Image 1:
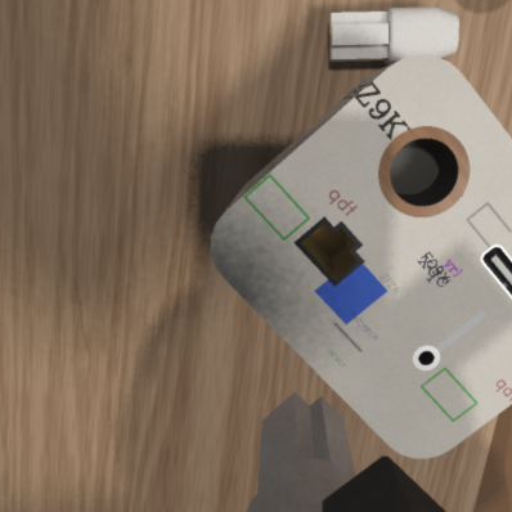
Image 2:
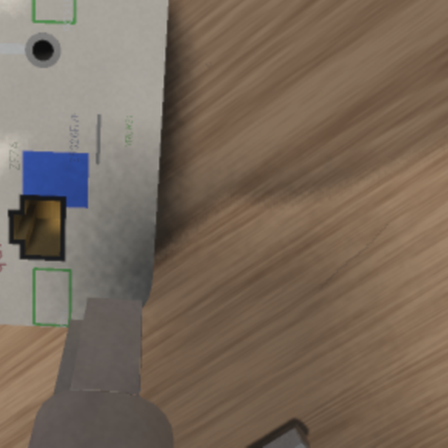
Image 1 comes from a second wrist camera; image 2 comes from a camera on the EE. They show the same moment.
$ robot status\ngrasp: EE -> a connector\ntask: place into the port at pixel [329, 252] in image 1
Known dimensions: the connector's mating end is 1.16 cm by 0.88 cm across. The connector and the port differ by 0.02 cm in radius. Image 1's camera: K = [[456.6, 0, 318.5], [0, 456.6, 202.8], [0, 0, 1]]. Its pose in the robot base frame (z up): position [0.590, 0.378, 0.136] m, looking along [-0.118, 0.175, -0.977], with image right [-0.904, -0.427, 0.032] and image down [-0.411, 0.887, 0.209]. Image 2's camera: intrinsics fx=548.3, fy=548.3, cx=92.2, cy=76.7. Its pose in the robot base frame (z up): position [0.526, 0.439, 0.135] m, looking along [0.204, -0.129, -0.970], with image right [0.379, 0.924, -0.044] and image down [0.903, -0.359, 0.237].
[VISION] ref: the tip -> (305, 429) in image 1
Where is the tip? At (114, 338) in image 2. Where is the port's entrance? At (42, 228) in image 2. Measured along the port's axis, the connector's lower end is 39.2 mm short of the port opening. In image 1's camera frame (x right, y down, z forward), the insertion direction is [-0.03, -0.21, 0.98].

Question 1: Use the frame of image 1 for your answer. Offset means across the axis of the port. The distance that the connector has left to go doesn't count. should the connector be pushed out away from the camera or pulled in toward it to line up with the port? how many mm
pulled in toward the camera, 14.5 mm
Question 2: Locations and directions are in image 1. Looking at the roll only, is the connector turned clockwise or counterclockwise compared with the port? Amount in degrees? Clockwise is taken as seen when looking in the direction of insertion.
counterclockwise, 1°
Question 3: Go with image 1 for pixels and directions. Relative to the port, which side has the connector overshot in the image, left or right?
Left
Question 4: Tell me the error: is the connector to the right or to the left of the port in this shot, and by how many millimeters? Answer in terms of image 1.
To the left, 6.8 millimeters
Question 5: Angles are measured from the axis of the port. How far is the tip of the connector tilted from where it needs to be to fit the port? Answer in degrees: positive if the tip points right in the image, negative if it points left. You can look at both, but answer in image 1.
-3°
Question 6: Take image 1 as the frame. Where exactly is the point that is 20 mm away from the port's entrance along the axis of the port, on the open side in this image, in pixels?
(335, 286)
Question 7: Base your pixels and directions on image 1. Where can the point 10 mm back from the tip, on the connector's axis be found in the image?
(309, 480)
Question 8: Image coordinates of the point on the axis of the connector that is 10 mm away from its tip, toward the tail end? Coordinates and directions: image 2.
(107, 404)
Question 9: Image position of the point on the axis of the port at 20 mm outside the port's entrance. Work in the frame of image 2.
(26, 290)
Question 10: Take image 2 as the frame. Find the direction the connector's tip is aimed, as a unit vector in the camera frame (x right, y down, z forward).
[0.11, -0.24, 0.97]
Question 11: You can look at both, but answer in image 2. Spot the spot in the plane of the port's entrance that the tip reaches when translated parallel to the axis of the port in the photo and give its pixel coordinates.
(115, 196)
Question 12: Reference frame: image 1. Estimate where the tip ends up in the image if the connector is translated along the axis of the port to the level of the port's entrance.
(304, 313)
